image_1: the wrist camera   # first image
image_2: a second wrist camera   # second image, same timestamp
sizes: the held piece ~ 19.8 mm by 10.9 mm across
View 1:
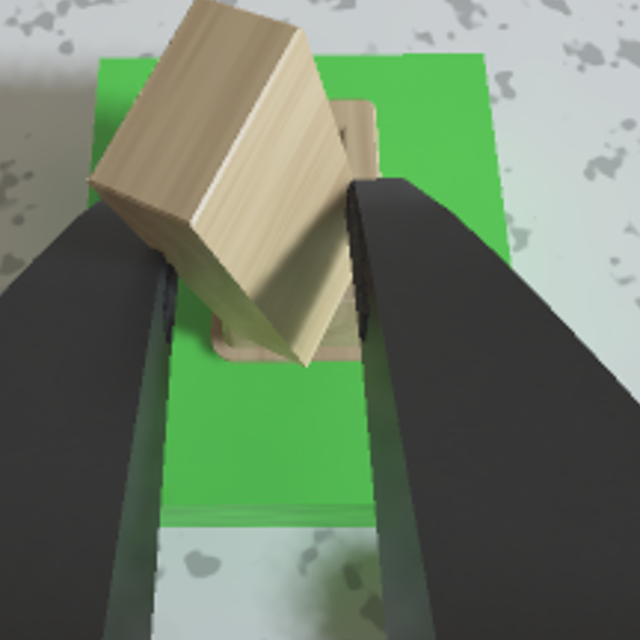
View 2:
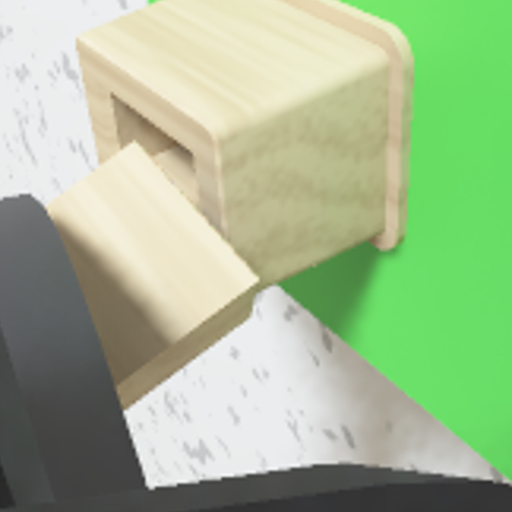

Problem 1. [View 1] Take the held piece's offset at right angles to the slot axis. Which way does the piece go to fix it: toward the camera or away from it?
Away from the camera, 14.6 mm.

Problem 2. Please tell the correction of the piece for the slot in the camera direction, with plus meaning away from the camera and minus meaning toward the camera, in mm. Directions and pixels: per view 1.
+14.6 mm

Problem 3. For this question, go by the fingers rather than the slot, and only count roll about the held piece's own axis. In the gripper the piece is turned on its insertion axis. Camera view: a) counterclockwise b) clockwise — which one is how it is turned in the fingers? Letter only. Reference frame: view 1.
b

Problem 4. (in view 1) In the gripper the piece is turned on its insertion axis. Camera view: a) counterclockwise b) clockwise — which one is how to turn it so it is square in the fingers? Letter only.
a

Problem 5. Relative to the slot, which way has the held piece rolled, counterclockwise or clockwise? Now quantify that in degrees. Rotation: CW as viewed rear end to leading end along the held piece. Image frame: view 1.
28.7 degrees clockwise

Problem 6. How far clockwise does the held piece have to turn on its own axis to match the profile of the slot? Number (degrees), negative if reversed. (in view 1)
-28.7

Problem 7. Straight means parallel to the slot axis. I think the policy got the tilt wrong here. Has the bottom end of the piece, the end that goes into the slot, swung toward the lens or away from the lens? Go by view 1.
away

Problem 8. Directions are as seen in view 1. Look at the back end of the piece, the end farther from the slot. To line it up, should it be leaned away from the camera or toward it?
Away
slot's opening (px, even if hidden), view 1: x=299, y=195
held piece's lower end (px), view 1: x=304, y=285
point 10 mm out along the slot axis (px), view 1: x=302, y=161
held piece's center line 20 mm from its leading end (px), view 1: x=271, y=230
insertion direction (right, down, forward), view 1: [0.02, 0.41, 0.91]
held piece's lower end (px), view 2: x=196, y=228
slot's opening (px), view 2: x=148, y=166
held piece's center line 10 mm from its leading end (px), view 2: x=120, y=284
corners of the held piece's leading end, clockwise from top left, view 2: x=136, y=139, x=261, y=278, x=253, y=315, x=141, y=186
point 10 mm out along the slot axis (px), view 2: x=73, y=199
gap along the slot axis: 2.4 mm
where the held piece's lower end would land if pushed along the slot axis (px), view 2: x=216, y=219
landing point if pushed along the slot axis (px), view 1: x=304, y=291
